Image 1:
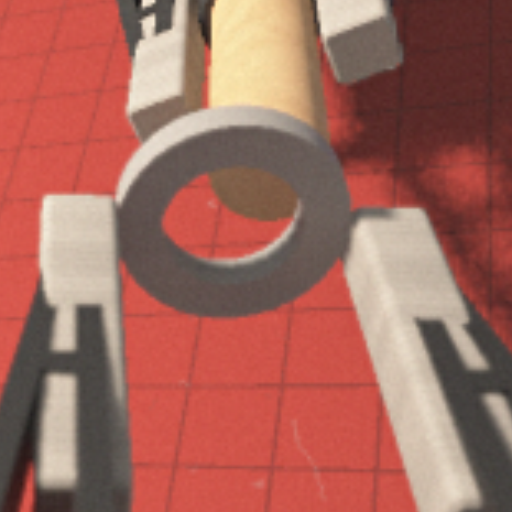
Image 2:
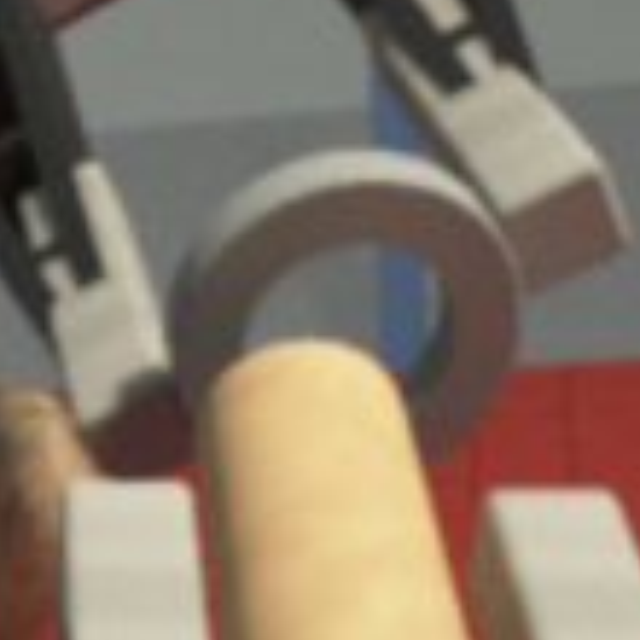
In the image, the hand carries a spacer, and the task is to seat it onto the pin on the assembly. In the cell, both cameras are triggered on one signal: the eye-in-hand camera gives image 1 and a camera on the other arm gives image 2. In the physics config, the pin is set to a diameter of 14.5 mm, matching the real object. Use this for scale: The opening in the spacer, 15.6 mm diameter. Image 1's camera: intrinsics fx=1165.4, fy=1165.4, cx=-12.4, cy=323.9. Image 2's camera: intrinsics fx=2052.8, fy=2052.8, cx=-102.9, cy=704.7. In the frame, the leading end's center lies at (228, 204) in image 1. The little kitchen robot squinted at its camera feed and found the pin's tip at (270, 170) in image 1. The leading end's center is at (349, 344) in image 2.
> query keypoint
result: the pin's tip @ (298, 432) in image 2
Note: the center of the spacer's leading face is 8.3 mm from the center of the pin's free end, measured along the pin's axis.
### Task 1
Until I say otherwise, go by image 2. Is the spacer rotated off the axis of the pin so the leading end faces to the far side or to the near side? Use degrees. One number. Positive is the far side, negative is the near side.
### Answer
-1

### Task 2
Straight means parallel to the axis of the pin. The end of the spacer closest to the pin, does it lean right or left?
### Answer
It leans right.

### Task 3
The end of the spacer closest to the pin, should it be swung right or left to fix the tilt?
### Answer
It should be swung left.

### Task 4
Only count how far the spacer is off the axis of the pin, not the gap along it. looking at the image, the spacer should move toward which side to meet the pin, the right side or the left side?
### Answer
the left side

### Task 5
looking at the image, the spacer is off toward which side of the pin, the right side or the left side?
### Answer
the right side

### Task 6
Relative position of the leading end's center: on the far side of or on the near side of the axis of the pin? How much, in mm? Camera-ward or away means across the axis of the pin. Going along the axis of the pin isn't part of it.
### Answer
near side, 1 mm
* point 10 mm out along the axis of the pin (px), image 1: (272, 217)
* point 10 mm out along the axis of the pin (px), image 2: (283, 362)
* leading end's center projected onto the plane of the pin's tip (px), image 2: (364, 403)
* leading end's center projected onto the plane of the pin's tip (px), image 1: (228, 166)

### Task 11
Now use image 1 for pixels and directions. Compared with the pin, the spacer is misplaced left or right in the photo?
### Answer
Left

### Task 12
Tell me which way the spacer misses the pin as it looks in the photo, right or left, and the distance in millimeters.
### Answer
Left, 5 millimeters

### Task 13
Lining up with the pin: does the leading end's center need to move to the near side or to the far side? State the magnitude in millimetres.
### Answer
far side, 1 mm

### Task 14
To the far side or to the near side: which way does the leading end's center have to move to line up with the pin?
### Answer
far side
